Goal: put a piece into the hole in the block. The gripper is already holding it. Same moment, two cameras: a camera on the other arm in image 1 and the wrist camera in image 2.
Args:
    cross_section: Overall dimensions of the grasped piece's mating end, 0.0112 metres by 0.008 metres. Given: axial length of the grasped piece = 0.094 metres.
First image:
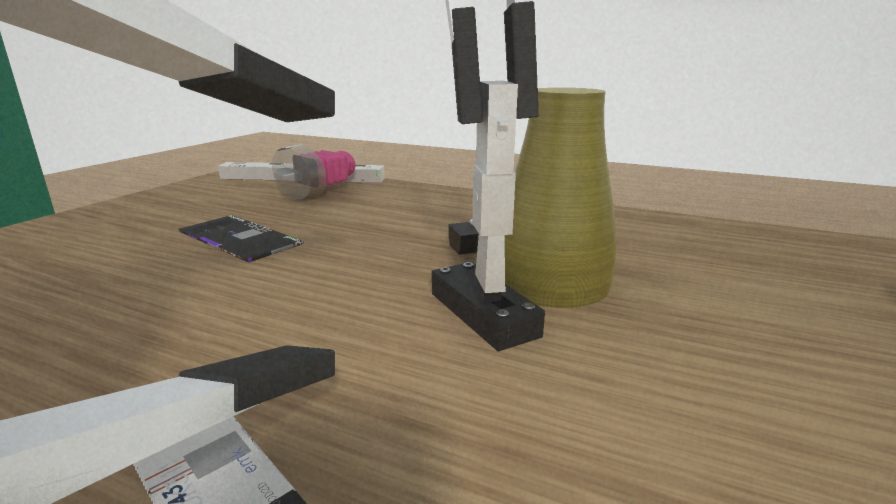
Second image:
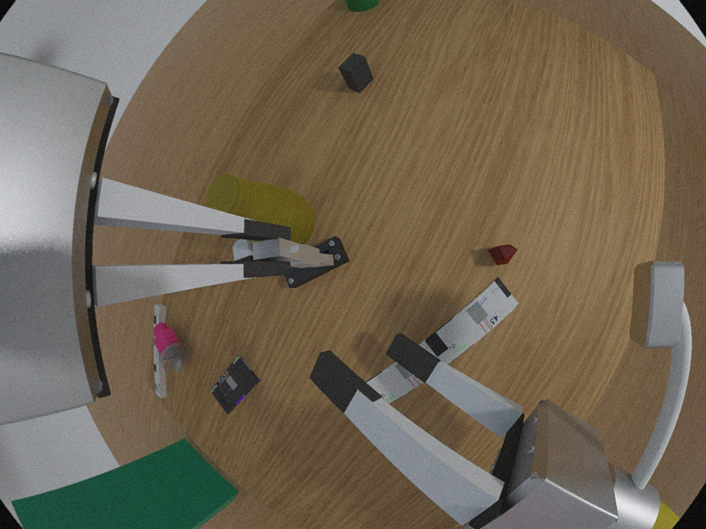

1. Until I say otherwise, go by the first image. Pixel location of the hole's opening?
[501, 301]

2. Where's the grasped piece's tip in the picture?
[489, 296]

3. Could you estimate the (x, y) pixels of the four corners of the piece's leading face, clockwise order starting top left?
[478, 291], [494, 290], [500, 300], [483, 302]

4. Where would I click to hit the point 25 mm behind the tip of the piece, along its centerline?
[491, 246]

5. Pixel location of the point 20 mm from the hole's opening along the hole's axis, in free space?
[502, 263]

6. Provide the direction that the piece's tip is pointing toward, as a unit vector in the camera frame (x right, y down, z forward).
[0.00, 0.93, 0.38]

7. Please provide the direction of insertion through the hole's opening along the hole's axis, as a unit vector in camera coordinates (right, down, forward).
[0.00, 0.93, 0.38]

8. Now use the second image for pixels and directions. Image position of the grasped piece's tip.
[325, 261]

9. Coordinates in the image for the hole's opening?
[324, 255]

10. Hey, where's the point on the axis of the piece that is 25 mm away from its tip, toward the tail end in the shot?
[314, 259]

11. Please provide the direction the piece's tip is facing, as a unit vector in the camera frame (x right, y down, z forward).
[0.31, 0.09, 0.95]

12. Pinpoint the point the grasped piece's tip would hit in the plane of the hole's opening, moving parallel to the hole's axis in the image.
[327, 262]

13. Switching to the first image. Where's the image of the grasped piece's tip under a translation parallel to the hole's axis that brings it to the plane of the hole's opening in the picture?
[488, 305]

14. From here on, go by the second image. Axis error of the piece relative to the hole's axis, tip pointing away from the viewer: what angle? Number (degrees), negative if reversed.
0

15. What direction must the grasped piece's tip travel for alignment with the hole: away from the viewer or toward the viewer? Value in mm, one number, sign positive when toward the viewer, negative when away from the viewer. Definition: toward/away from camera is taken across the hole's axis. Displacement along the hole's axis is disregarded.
-4.8

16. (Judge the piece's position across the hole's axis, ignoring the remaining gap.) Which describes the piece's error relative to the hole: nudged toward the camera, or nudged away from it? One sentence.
It's nudged toward the camera.

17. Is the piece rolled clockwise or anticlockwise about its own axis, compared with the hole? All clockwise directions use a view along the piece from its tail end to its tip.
Clockwise

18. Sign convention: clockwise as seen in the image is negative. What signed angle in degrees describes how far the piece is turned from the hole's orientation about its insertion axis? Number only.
-20

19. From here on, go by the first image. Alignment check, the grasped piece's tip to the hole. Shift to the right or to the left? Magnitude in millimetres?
5.7 mm right
